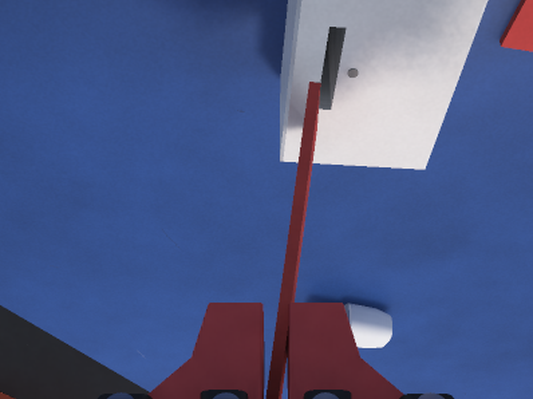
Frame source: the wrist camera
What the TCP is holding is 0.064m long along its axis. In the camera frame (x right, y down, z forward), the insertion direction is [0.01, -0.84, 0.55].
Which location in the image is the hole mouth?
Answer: x=330, y=70

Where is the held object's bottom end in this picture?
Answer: x=313, y=106

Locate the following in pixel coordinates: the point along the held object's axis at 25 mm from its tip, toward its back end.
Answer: x=297, y=228

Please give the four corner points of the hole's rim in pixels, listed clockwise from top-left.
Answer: x=329, y=26, x=346, y=27, x=331, y=109, x=316, y=109

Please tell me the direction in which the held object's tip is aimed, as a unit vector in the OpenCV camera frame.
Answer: [0.13, -0.96, 0.23]

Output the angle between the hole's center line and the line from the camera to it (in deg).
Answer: 40

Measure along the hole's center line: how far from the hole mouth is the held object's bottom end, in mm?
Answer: 3.3 mm

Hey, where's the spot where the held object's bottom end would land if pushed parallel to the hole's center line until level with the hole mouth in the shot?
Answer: x=313, y=94

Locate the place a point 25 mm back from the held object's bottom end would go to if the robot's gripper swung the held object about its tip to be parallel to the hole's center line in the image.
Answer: x=316, y=206

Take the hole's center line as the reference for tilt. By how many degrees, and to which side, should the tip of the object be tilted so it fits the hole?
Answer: 9° to the left

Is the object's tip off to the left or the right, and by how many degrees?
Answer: The right, 9°

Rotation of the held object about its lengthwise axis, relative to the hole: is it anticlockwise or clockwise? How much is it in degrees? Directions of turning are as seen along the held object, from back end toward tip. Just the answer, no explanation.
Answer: 4 deg anticlockwise

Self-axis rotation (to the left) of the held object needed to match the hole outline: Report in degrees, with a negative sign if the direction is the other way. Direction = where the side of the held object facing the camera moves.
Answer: -4

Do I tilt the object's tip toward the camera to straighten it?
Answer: No.

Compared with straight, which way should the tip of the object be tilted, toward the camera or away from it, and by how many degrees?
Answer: Away from the camera, 19°

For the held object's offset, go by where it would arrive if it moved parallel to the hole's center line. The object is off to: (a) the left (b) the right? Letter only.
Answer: a

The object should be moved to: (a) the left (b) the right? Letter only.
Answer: b

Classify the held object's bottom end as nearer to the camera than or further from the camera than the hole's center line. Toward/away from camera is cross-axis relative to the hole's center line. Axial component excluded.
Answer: further
